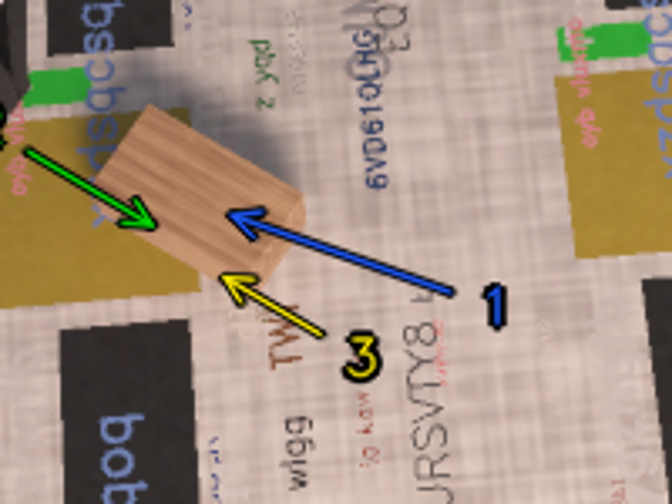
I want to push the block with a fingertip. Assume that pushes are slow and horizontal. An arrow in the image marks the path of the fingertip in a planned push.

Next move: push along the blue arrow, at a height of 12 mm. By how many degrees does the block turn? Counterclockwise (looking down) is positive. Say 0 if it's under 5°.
0
